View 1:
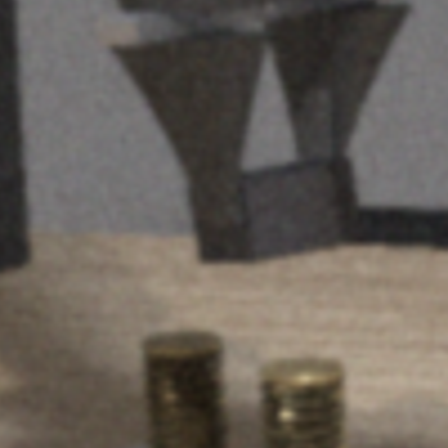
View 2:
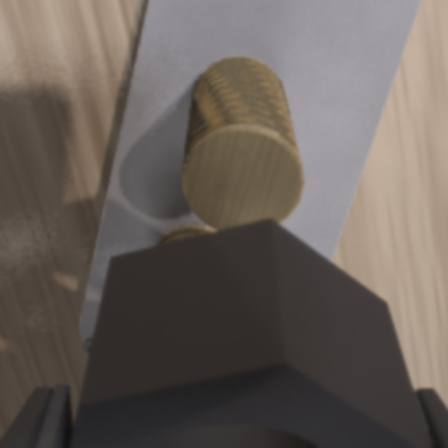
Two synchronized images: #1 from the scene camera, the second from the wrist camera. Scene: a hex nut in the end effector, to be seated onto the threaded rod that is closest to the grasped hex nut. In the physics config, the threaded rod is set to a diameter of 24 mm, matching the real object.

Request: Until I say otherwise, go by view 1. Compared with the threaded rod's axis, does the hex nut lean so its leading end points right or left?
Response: Right
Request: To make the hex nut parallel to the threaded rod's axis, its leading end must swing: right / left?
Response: Left
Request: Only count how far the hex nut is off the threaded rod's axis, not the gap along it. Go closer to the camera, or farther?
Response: Closer.
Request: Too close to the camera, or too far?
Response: Too far.
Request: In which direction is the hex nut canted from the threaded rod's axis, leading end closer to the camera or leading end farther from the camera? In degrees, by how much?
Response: 5° closer
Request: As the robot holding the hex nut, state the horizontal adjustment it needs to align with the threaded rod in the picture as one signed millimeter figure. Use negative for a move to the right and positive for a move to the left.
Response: -4.0 mm
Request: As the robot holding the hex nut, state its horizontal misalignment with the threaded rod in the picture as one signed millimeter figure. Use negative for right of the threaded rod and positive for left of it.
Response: +4.0 mm
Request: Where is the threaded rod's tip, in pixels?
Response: [301, 366]
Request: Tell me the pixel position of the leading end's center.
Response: [282, 249]
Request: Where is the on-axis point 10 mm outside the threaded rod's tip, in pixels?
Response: [300, 329]
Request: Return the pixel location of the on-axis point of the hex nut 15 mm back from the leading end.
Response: [272, 192]
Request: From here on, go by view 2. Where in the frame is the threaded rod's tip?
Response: [242, 183]
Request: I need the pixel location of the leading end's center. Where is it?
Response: [233, 333]
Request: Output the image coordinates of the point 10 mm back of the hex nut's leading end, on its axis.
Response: [234, 402]
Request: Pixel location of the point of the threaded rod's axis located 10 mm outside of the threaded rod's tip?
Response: [244, 214]
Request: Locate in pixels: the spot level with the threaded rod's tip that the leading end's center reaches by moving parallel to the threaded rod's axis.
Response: [231, 213]
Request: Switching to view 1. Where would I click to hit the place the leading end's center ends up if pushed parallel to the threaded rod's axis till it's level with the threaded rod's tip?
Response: [286, 362]
